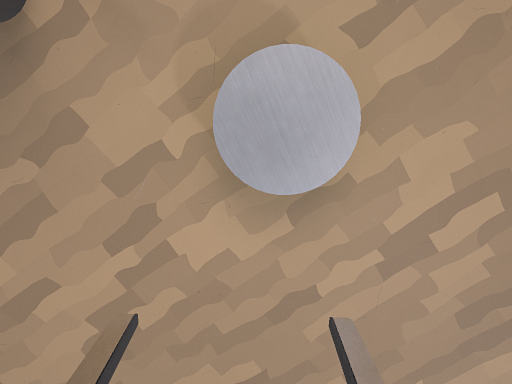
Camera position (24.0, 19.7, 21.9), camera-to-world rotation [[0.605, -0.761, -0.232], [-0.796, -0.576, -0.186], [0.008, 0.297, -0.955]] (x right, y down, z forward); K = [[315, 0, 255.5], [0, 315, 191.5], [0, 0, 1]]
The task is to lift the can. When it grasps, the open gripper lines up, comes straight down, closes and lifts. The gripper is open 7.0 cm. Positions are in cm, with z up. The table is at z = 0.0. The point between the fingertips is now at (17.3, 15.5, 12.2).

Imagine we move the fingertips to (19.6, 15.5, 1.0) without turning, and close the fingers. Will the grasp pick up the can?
No

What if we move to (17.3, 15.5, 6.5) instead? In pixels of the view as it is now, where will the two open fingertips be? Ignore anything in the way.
(175, 246) and (304, 248)

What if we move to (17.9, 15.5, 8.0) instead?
(175, 250) and (317, 253)

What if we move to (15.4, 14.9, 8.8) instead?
(153, 301) and (296, 304)

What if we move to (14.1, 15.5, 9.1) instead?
(127, 317) and (271, 319)

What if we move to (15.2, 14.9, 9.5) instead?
(146, 315) and (296, 318)

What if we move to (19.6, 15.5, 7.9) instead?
(195, 223) and (340, 226)

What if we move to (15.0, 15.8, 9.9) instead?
(125, 312) and (279, 315)
